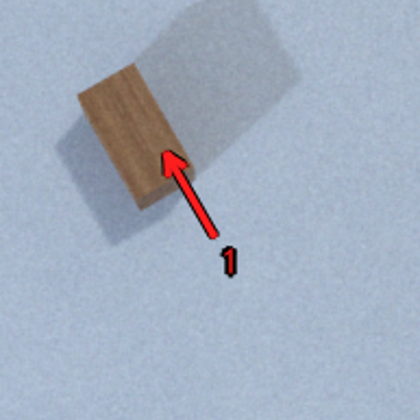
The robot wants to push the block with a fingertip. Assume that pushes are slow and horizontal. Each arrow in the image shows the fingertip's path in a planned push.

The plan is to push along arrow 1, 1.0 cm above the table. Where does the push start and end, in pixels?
From (213, 235) to (167, 154)

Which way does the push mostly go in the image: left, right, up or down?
up

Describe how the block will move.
It slides, and turns counterclockwise by about 25° (seen from above).
